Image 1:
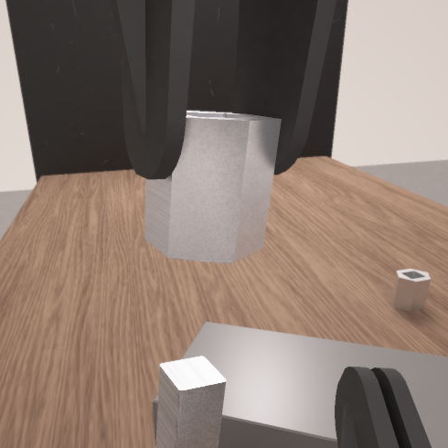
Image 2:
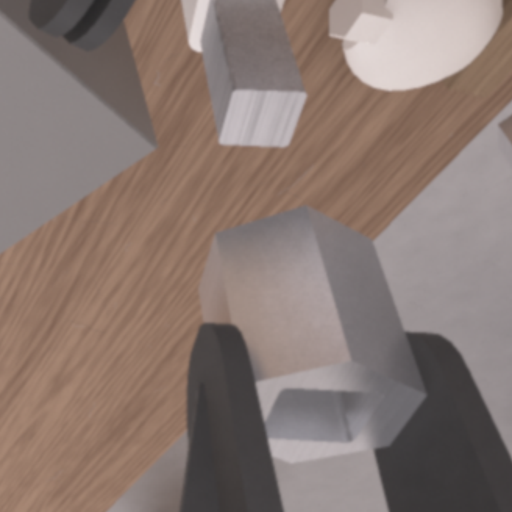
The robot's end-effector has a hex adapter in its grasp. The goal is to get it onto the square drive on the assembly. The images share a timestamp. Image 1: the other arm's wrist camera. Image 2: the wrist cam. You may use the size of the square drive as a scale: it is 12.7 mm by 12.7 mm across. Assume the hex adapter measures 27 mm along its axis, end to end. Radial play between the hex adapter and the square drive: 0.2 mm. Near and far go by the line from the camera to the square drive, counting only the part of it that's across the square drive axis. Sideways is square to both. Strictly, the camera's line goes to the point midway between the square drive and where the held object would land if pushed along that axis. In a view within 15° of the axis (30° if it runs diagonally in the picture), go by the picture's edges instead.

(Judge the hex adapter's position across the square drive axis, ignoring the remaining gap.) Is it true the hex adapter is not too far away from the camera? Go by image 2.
No
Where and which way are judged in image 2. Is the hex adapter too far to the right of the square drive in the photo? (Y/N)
N
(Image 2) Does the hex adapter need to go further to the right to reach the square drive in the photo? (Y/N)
Y
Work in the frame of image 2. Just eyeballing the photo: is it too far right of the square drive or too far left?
It's too far left.
